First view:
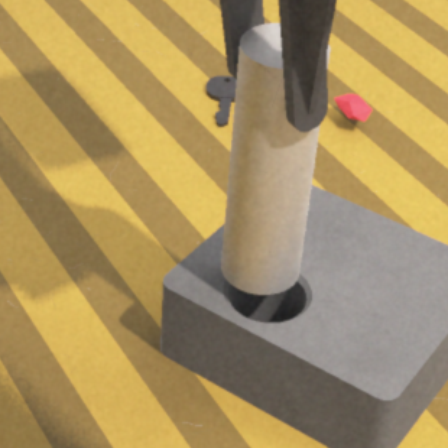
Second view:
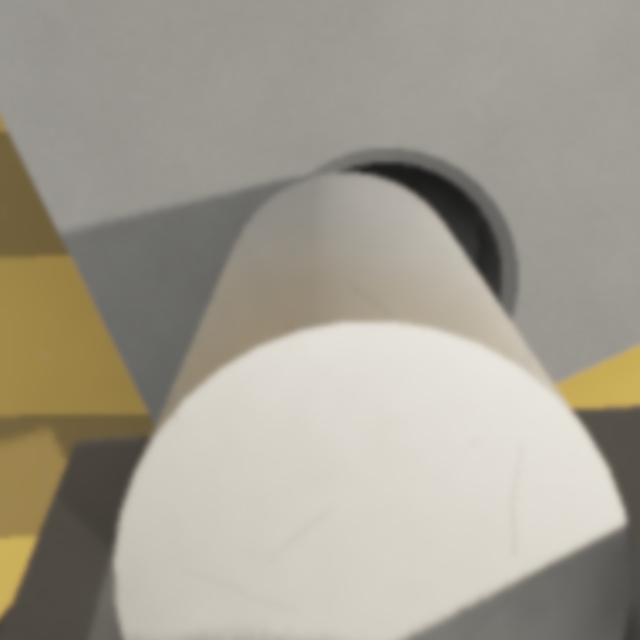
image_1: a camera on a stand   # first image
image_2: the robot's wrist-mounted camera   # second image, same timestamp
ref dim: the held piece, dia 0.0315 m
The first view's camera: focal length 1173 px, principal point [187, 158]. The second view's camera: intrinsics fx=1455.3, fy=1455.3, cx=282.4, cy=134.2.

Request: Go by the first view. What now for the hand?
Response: Move the held piece 4 mm right and 5 mm closer to the camera. Then guide it straight in.
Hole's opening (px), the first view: [267, 291]
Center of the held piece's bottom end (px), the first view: [260, 267]
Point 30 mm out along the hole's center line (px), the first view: [273, 233]
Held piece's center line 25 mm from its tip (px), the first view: [265, 219]
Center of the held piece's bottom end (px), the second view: [344, 292]
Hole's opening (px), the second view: [387, 278]
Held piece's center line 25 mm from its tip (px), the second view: [348, 329]
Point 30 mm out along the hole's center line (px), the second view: [398, 320]
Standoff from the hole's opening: 8 mm
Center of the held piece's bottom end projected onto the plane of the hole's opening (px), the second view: [344, 281]
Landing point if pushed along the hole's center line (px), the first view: [258, 283]

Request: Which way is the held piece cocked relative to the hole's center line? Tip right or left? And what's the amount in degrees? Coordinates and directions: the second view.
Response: 0.3 degrees left

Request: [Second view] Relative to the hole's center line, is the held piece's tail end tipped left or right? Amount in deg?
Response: 0.3 degrees right
